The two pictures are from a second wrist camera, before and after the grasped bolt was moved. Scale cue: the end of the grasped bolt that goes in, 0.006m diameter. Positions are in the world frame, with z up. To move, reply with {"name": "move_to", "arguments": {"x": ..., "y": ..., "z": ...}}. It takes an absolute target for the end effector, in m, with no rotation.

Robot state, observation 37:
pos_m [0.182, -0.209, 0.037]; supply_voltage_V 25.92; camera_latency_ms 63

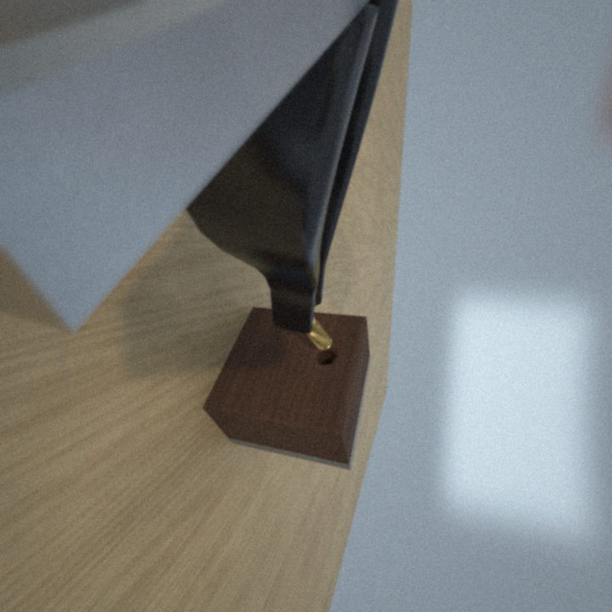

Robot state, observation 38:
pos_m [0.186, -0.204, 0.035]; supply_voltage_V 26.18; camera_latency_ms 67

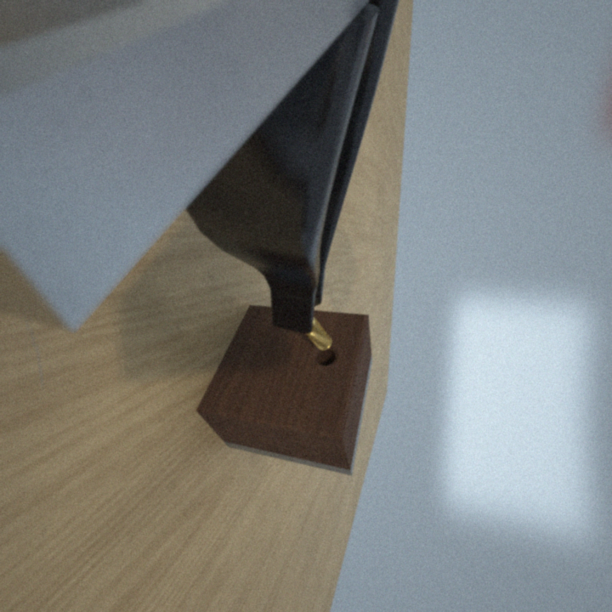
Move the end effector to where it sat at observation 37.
{"name": "move_to", "arguments": {"x": 0.182, "y": -0.209, "z": 0.037}}
